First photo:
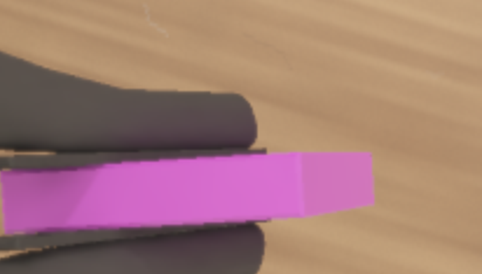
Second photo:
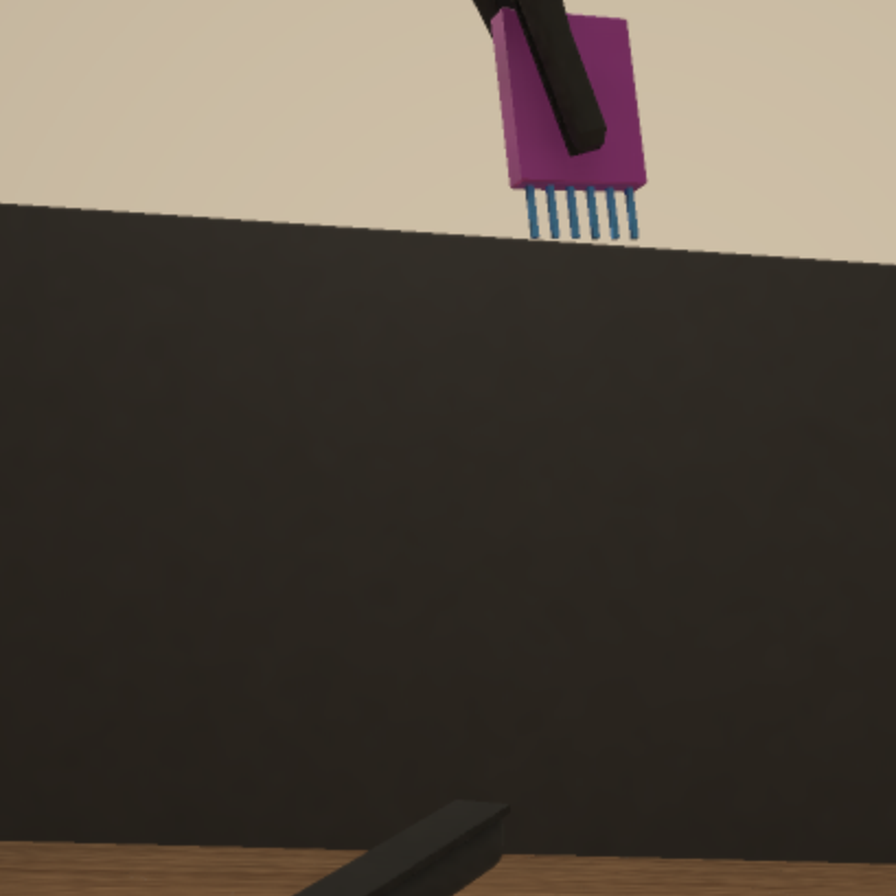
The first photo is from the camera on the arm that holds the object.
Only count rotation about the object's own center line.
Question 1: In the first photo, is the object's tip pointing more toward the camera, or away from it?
Away
